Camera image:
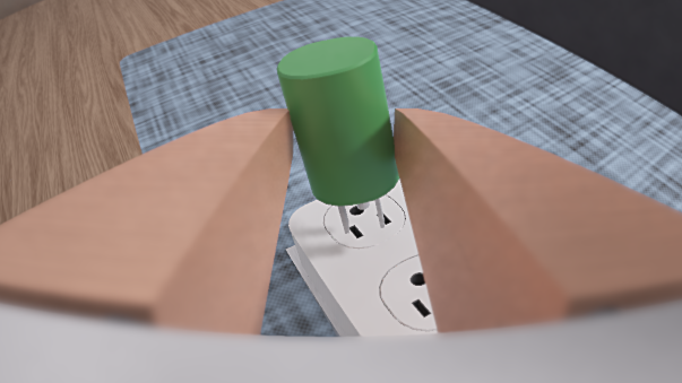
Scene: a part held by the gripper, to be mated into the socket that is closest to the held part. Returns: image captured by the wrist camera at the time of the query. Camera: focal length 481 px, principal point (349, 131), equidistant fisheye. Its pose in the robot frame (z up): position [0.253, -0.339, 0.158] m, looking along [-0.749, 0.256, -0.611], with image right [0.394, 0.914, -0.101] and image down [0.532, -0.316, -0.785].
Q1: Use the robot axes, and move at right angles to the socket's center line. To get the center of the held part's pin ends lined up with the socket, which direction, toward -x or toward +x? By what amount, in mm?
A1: 11.6 mm -x
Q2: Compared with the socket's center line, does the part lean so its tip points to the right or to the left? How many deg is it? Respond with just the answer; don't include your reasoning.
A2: 2 degrees right
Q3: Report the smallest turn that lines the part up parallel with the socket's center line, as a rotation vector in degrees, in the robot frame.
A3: [-1, 2, 0]
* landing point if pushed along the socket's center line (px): (368, 238)
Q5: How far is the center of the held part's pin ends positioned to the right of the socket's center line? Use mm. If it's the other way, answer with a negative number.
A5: 0.3
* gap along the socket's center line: 11.4 mm
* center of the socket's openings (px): (363, 218)
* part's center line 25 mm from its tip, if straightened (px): (353, 161)
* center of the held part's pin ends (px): (364, 216)
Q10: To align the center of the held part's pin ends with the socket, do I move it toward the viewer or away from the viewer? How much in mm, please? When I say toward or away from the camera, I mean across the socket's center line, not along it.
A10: 12.2 mm away
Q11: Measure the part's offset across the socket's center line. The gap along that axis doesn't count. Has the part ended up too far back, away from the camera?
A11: No
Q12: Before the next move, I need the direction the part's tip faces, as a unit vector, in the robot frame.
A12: [0.16, 0.04, -0.99]
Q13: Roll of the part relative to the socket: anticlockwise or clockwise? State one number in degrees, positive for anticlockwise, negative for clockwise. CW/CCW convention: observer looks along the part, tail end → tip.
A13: -26
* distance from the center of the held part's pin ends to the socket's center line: 12.2 mm
